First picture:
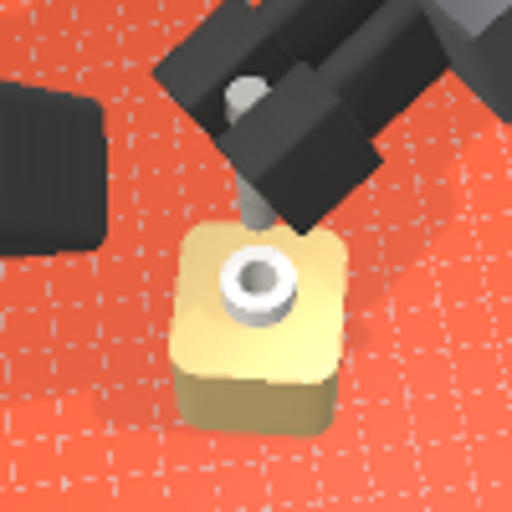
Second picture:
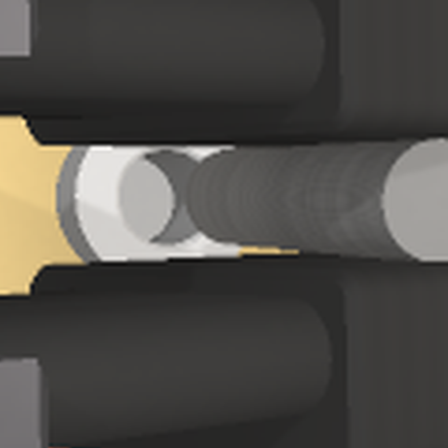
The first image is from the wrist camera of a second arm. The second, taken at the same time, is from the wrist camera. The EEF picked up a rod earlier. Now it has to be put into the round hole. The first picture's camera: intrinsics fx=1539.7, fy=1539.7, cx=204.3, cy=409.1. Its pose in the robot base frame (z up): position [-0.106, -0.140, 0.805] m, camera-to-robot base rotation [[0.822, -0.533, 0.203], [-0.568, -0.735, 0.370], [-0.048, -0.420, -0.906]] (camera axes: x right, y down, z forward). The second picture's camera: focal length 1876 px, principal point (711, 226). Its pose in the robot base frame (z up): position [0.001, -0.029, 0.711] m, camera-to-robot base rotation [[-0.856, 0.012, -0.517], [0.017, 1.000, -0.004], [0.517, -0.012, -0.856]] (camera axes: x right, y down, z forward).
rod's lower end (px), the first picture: (259, 215)
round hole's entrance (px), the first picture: (258, 277)
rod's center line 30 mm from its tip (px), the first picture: (248, 99)
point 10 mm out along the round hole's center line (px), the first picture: (257, 246)
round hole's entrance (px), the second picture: (168, 196)
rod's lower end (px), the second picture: (232, 196)
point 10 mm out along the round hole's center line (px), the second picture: (209, 193)
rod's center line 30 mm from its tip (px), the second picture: (429, 201)
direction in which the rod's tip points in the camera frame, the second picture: [-0.53, -0.02, 0.85]
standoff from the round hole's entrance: 18 mm
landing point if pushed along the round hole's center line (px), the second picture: (156, 203)
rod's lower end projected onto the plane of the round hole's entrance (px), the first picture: (260, 272)
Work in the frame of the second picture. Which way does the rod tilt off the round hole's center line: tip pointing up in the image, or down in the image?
up
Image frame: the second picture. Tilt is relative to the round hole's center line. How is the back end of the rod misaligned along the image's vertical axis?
Tilted down
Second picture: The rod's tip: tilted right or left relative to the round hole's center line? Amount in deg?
left, 1.2°
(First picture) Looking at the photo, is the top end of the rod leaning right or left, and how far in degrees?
Left, 2.0°
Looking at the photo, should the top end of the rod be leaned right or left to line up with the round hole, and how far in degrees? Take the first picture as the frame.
Right, 2.0°
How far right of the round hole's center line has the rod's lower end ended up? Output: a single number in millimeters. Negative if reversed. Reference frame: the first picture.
0
